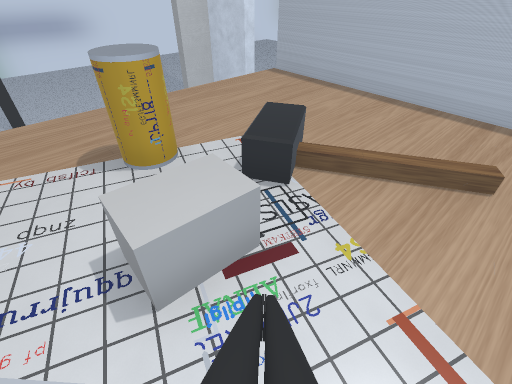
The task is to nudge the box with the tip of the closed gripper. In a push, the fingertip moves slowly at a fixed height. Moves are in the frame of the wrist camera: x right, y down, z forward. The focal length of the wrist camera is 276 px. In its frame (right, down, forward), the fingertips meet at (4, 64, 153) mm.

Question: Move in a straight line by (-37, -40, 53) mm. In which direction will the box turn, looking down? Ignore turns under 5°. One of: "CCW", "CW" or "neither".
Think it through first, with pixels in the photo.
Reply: The push goes from (263, 307) to (212, 223).
In the photo, it goes mostly up.
The center of mass is at (188, 223).
The push's line passes right of the center of mass.
Pushing up, right of the center of mass, turns it counterclockwise.
Answer: CCW
